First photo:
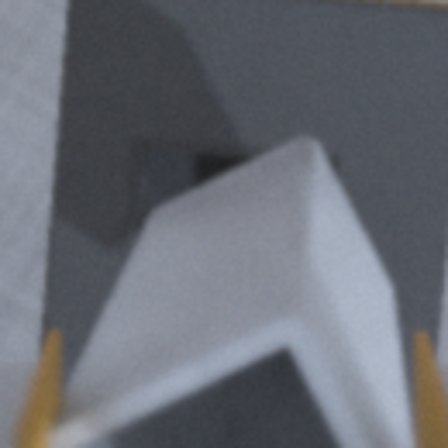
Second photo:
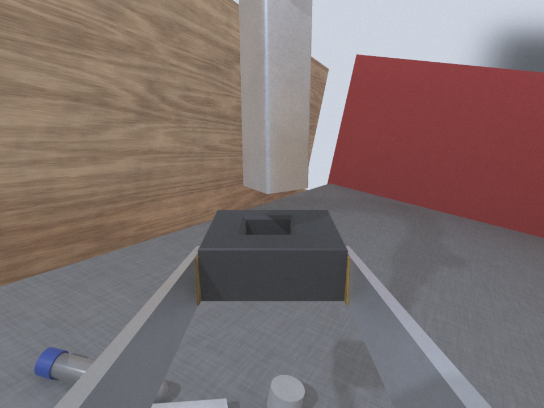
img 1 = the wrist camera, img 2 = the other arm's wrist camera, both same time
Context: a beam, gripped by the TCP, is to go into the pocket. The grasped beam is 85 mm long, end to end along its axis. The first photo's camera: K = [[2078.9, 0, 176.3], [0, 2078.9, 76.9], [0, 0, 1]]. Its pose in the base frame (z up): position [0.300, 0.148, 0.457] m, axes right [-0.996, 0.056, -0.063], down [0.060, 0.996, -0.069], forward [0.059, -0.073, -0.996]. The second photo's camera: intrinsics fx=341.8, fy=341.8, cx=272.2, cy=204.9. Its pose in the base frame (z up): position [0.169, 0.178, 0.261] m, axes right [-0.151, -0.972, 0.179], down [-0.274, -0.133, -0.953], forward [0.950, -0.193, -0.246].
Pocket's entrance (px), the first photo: [226, 247]
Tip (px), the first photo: [270, 255]
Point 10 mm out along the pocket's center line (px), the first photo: [226, 265]
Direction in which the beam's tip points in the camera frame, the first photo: [0.07, -0.11, 0.99]
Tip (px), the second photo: [275, 186]
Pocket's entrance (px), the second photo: [267, 224]
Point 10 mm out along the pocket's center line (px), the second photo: [267, 202]
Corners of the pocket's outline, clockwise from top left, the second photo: [245, 216], [290, 216], [293, 233], [241, 233]
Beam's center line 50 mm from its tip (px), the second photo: [274, 55]
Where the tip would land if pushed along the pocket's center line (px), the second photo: [275, 228]
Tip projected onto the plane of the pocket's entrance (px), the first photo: [267, 224]
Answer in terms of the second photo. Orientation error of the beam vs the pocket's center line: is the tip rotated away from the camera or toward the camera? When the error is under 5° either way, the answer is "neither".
neither
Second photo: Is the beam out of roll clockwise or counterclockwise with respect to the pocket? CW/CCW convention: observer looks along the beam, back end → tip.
Counterclockwise
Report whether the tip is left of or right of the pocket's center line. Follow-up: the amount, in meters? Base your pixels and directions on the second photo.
Right, 0.003 m
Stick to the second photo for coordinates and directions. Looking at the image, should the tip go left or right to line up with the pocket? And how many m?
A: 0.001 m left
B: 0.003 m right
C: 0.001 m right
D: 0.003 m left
D
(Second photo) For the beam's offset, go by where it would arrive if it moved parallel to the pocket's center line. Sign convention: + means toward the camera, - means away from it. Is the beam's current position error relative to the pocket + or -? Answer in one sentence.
The error is +.
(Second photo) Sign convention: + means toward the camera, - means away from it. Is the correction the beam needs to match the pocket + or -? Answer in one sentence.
The correction is -.
